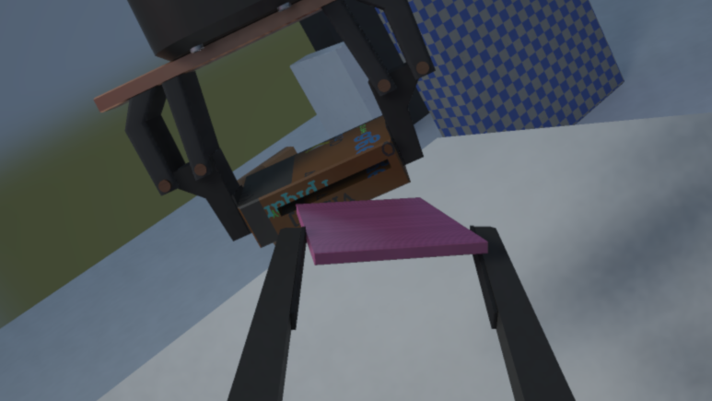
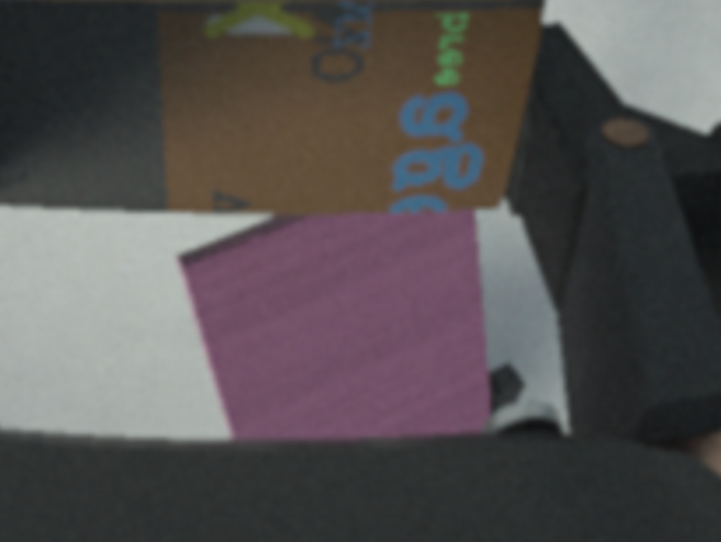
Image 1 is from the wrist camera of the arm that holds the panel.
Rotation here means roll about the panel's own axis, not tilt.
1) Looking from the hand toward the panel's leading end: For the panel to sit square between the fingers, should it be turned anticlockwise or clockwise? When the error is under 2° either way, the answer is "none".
none
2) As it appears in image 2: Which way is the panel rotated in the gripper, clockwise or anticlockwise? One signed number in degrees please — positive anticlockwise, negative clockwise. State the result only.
-2
